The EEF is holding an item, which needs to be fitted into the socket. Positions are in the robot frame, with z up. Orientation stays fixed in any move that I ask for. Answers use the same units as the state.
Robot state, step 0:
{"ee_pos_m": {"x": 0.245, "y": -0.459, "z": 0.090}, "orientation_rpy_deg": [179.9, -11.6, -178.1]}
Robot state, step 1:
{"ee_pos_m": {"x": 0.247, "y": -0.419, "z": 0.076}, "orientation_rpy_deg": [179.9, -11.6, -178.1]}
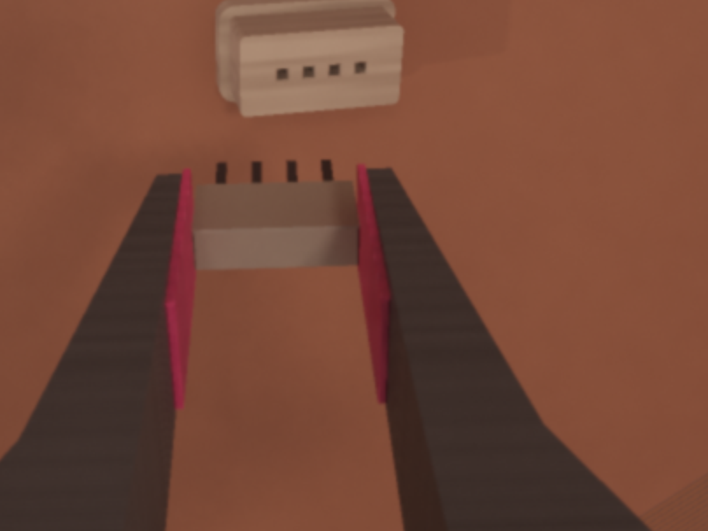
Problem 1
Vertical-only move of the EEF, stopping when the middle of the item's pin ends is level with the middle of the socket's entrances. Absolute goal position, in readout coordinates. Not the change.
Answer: {"x": 0.247, "y": -0.419, "z": 0.032}
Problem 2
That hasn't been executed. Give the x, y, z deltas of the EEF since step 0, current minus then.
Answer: {"x": 0.002, "y": 0.040, "z": -0.014}
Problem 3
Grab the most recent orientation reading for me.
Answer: [179.9, -11.6, -178.1]
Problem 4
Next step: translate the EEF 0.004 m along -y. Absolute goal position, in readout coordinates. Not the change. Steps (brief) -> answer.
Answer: Now at {"x": 0.247, "y": -0.419, "z": 0.076}
Move by {"x": 0.000, "y": -0.004, "z": 0.000}
x: 0.247 + 0.000 = 0.247
y: -0.419 - 0.004 = -0.423
z: 0.076 + 0.000 = 0.076
So: {"x": 0.247, "y": -0.423, "z": 0.076}
